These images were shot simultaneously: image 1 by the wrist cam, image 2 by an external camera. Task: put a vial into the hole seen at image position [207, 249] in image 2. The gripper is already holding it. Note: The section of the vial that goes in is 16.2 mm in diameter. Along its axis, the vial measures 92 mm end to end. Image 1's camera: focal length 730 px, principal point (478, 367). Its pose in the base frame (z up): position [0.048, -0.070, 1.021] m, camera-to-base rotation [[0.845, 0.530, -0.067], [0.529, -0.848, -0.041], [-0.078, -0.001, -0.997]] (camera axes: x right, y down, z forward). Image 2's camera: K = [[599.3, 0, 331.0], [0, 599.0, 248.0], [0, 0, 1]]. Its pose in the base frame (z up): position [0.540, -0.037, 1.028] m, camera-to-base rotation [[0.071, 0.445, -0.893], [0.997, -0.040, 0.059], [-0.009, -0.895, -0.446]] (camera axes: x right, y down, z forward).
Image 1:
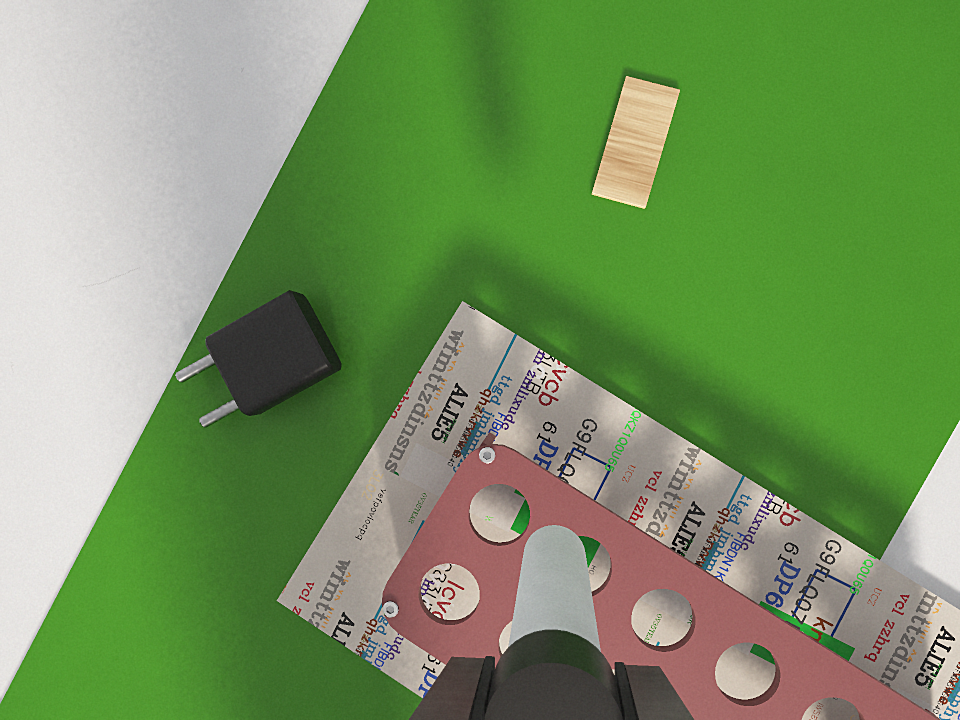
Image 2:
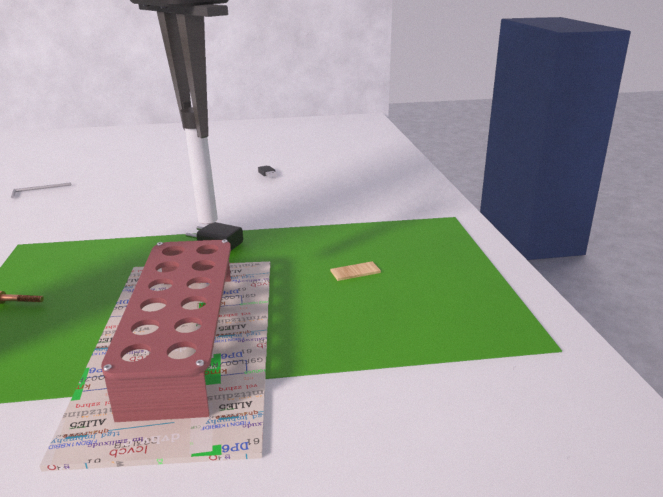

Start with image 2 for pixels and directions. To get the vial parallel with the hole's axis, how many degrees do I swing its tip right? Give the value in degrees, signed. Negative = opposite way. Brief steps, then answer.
Tip at (208, 220)
50 mm back along its center line: (200, 162)
If it were straight, that would be at (201, 163)
The difference has a component of 1.4 px left
At about 1.28 px/mm, that's 1.4 / 1.28 = 1.1 mm
Its back end leans asin(1.1 / 50) = 1° that way, so its tip points right
Final answer: -1
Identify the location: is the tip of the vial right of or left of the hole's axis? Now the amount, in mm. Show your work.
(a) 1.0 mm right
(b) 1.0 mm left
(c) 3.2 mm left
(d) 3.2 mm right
Tip at (208, 220), hole at (207, 249)
Gap along the axis ≈ 34.2 mm
Pushed straight in, it lands at (212, 257)
Its miss has a component of 3.8 px right
Scale that way ≈ 1.18 px/mm
Offset = 3.8 / 1.18 = 3.2 mm
Final answer: d
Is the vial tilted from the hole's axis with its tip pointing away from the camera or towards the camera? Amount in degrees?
1° towards
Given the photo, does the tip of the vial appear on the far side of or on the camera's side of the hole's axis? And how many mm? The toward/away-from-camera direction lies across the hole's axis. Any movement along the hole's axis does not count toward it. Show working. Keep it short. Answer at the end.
Tip at (208, 220), hole at (207, 249)
Gap along the axis ≈ 34.2 mm
Pushed straight in, it lands at (212, 257)
Its miss has a component of 8.3 px towards the camera
Scale that way ≈ 0.51 px/mm
Offset = 8.3 / 0.51 = 16.3 mm
Final answer: 16.3 mm to the camera's side
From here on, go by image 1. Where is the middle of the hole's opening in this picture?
(499, 514)
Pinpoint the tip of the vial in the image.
(554, 554)
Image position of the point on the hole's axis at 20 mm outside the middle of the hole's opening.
(495, 528)
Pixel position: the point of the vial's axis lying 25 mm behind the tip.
(554, 583)
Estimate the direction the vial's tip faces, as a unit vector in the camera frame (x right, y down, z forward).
[0.11, -0.01, 0.99]
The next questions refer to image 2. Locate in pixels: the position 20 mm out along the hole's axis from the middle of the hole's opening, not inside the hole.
(205, 228)
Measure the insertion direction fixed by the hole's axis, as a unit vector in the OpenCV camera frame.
[0.01, 0.89, 0.45]
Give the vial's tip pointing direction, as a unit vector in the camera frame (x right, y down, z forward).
[0.03, 0.90, 0.43]
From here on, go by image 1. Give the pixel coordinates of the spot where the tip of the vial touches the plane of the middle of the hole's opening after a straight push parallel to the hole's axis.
(551, 526)
